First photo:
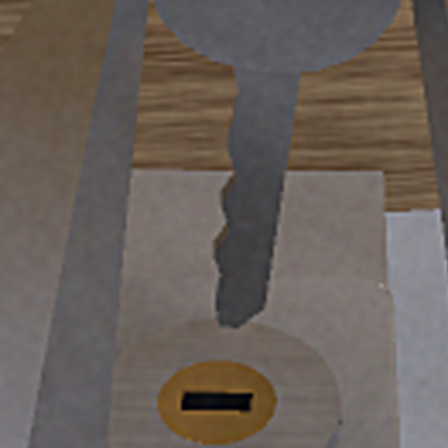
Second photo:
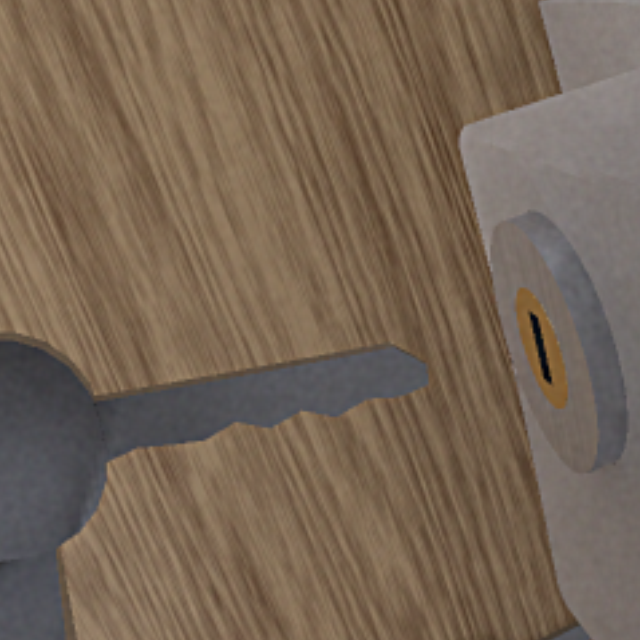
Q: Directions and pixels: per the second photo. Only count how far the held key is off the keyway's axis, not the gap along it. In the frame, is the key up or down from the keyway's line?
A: It's up from the line in the frame.
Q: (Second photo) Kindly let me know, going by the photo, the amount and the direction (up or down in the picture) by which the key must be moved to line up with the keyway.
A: Down, 2 mm
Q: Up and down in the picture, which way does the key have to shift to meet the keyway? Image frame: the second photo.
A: Down
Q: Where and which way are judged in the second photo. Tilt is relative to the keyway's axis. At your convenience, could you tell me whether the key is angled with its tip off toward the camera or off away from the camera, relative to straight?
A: Away
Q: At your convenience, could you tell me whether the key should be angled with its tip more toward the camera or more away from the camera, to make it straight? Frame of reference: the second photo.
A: Toward
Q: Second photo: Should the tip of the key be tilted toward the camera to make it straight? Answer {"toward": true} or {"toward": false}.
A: {"toward": true}
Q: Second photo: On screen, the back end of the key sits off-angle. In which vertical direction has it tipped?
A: Up
